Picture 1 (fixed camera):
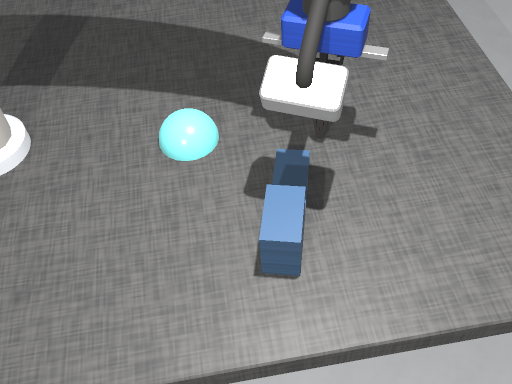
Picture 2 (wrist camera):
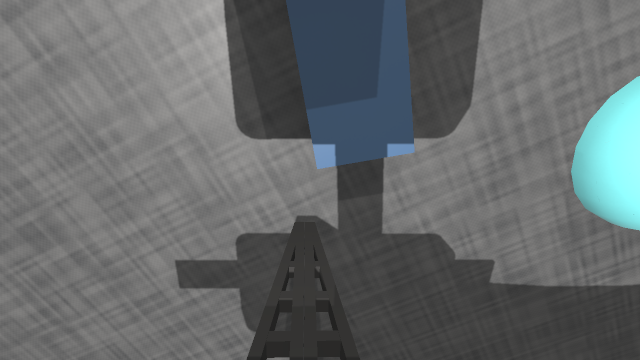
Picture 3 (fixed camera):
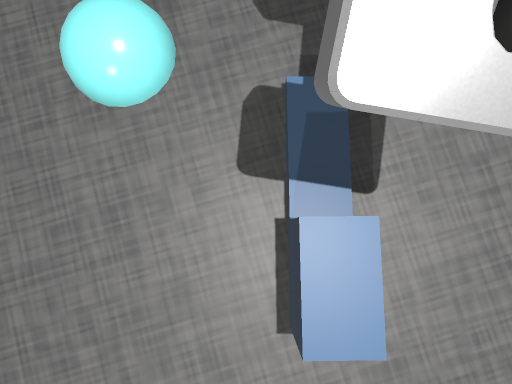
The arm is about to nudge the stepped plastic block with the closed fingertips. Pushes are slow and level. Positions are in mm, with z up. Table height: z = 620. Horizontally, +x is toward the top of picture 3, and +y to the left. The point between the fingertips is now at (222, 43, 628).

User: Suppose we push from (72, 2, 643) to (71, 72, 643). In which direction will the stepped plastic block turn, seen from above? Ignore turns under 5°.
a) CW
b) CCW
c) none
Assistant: a
